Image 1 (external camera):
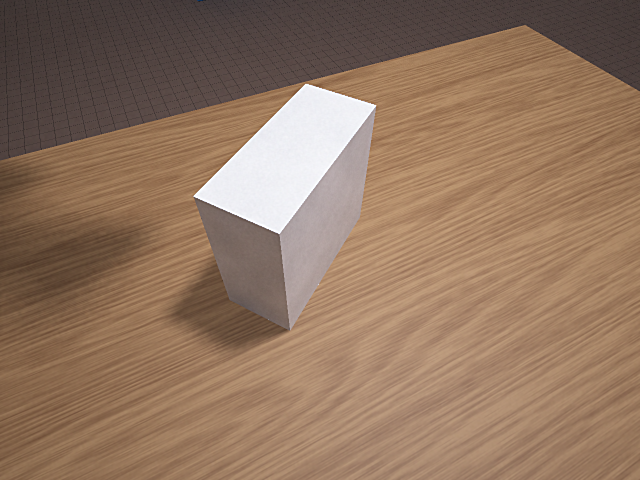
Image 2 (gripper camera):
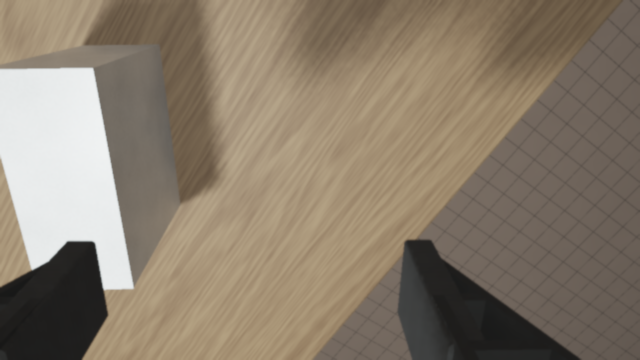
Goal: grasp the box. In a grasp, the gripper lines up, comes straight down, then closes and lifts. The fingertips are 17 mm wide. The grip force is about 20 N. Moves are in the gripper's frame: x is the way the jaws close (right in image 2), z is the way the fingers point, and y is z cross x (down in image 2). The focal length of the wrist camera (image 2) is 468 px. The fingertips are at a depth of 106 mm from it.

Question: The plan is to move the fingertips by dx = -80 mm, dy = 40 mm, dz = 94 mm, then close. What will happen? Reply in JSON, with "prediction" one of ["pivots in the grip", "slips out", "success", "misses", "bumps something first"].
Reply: {"prediction": "success"}
